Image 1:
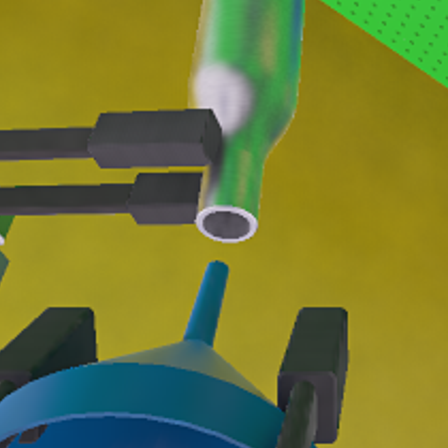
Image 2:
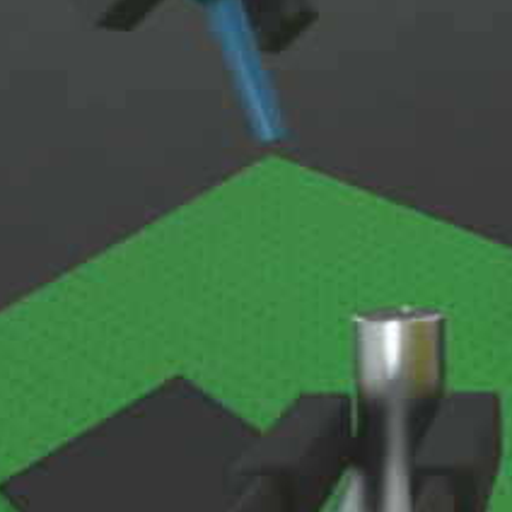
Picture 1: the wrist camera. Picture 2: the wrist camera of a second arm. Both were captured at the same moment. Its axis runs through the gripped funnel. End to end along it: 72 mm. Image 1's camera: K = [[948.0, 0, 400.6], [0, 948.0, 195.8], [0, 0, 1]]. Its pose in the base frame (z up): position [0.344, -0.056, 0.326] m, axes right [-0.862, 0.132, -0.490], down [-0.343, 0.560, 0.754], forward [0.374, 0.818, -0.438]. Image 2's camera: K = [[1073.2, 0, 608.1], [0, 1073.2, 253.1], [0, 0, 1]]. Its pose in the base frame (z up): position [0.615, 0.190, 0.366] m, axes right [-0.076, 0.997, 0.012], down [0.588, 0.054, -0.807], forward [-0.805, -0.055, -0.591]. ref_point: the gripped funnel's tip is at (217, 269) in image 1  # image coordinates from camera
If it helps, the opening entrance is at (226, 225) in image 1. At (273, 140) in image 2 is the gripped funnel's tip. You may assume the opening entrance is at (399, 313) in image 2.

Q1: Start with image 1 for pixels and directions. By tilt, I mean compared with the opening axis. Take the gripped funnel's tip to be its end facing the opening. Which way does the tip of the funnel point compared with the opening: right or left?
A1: Right
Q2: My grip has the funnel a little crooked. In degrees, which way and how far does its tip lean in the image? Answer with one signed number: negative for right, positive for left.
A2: -5°
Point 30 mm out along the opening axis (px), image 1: (213, 326)
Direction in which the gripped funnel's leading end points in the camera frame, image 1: [0.00, -0.54, 0.84]
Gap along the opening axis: 30.5 mm
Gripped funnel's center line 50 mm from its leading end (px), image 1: (170, 442)
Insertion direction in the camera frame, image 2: [0.01, 1.00, 0.09]
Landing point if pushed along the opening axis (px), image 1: (231, 163)
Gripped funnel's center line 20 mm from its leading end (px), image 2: (234, 36)
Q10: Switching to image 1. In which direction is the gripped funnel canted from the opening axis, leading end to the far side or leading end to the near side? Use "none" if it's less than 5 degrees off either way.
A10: Far side
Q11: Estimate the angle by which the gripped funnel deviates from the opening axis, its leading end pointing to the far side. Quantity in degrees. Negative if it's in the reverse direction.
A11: 19
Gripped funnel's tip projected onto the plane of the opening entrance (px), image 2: (280, 307)
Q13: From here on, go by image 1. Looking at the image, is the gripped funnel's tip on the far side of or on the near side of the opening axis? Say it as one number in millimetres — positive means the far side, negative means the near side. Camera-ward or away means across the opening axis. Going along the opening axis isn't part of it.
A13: -25.6
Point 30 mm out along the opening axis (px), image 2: (394, 141)
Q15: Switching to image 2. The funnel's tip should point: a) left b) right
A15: a
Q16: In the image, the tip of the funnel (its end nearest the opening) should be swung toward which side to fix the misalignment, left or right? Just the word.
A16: left
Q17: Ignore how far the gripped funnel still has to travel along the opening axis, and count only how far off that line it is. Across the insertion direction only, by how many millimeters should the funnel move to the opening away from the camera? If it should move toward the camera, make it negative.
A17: -15.1 mm
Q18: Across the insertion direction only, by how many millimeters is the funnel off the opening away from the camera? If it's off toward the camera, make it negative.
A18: +15.1 mm
